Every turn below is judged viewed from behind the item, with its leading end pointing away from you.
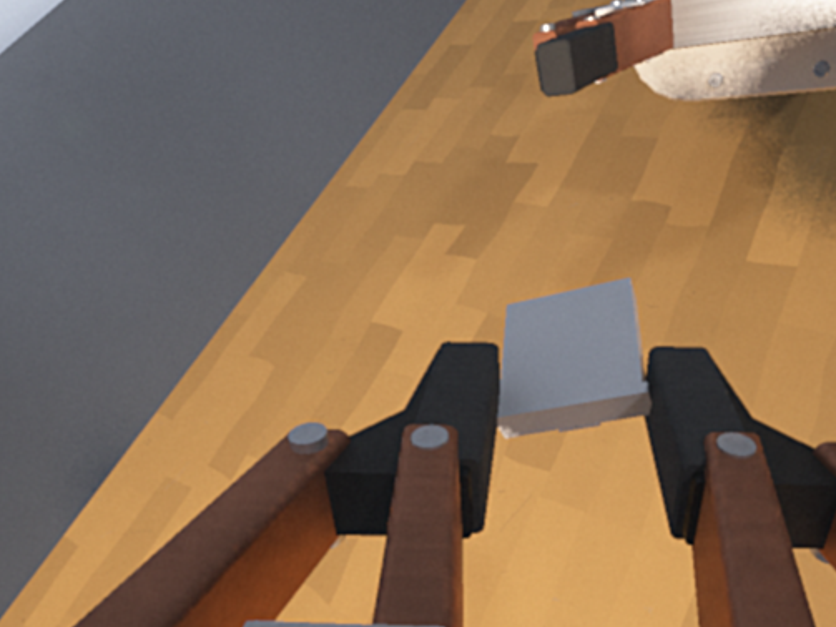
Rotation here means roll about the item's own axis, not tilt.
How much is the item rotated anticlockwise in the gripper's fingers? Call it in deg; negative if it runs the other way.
18.3
